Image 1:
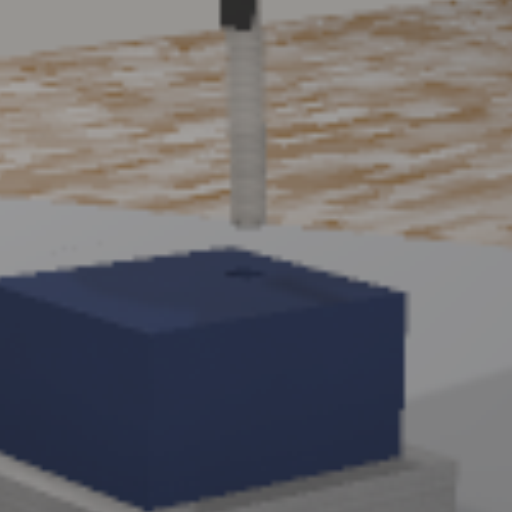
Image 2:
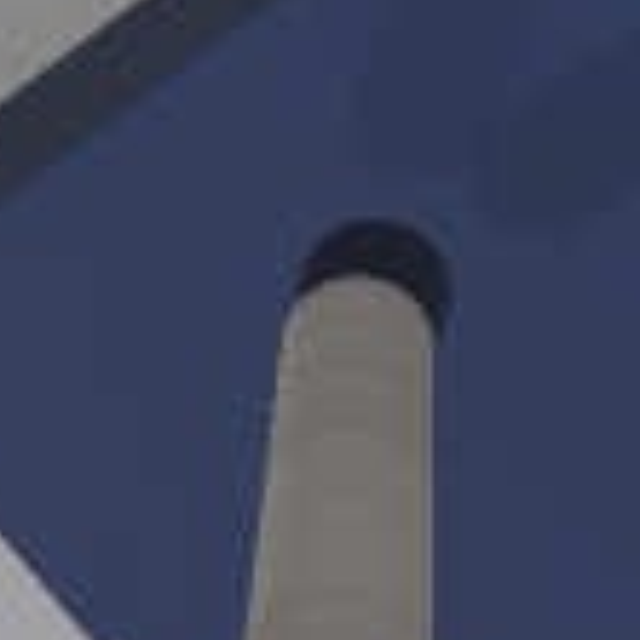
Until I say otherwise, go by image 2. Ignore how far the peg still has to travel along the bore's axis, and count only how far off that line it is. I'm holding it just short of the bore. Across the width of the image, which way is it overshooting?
To the left.

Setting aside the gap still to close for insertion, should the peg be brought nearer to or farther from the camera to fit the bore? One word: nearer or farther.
farther

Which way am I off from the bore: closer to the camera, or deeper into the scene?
Closer to the camera.

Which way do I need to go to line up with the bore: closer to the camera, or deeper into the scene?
Deeper into the scene.

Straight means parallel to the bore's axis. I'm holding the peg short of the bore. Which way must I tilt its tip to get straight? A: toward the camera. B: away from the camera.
B
